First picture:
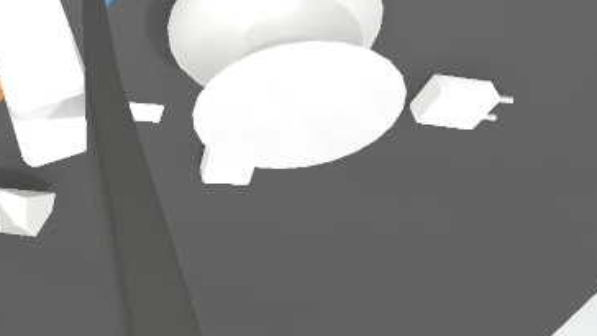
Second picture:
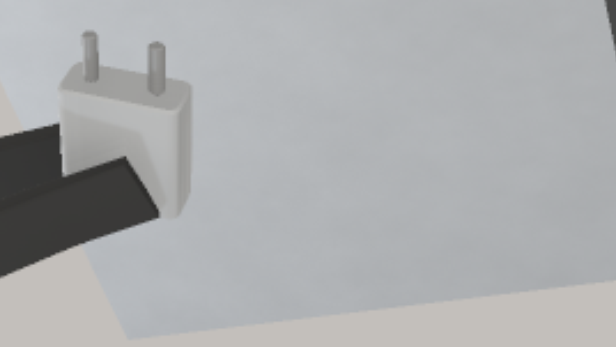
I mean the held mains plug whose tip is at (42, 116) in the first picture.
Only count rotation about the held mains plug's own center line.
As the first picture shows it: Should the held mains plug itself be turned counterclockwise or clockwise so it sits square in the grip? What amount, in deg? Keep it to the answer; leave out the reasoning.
clockwise, 17°

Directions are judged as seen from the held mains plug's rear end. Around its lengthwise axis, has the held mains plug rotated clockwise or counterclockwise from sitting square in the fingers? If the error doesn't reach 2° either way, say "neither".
counterclockwise

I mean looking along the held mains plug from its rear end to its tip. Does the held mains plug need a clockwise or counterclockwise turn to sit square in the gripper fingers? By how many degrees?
clockwise, 17°
